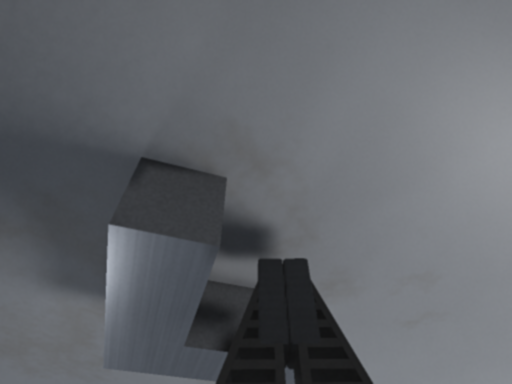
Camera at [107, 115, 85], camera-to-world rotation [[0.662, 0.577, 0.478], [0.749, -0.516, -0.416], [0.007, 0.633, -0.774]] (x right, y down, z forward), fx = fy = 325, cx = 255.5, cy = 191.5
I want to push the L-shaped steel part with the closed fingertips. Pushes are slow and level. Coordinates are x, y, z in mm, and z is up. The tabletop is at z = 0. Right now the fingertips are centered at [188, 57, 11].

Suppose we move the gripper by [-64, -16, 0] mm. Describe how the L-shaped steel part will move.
It slides, and turns counterclockwise by about 40° (seen from above).
